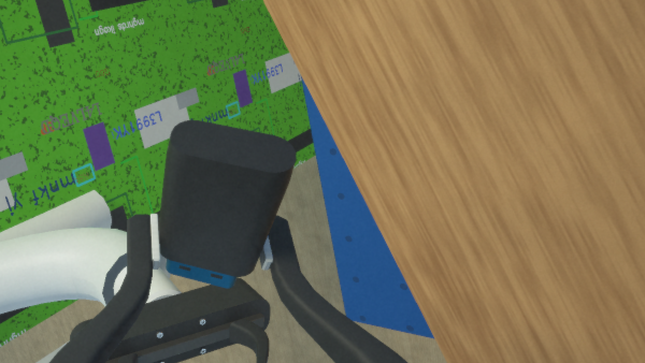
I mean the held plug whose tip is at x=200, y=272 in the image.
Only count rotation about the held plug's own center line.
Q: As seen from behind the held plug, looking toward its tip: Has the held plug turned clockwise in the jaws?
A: yes
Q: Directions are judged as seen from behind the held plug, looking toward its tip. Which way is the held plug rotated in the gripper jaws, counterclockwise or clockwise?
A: clockwise
